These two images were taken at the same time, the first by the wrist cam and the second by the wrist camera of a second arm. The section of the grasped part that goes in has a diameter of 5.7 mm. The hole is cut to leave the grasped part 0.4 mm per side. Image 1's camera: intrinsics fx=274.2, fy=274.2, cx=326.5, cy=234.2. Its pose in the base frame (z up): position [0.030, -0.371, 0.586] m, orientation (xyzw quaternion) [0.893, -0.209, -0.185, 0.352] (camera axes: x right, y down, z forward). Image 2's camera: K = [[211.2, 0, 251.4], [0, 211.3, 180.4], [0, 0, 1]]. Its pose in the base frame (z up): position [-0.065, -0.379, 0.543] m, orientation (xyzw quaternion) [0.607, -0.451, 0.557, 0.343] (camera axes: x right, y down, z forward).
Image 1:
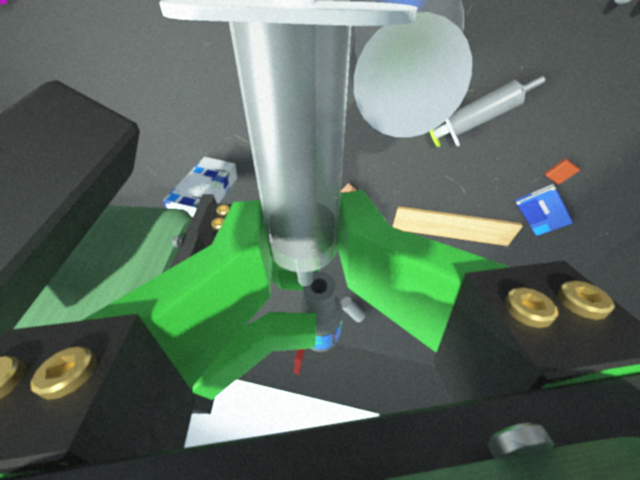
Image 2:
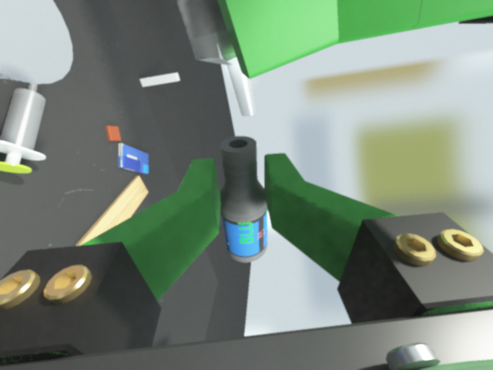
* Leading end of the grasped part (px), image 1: (305, 280)
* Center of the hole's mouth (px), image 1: (319, 285)
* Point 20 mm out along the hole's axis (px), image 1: (317, 257)
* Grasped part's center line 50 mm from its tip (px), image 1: (297, 133)
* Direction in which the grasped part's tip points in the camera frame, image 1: [-0.02, 0.73, 0.68]
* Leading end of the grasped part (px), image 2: (249, 113)
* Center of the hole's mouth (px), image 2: (238, 143)
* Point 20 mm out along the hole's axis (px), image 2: (232, 78)
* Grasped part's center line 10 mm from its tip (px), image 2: (241, 76)
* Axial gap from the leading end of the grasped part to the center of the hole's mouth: 11.4 mm
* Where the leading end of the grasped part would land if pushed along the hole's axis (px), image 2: (251, 148)
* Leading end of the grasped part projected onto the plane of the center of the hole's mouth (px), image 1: (307, 295)
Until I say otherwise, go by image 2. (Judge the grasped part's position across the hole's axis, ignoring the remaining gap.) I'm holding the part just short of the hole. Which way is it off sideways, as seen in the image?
Right.
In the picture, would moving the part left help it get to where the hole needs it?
Yes
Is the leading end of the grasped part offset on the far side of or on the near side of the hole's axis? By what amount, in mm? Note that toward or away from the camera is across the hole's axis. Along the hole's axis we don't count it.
Near side, 4.0 mm
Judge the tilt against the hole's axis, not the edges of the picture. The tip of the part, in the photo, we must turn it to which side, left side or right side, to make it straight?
left
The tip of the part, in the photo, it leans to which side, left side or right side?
right
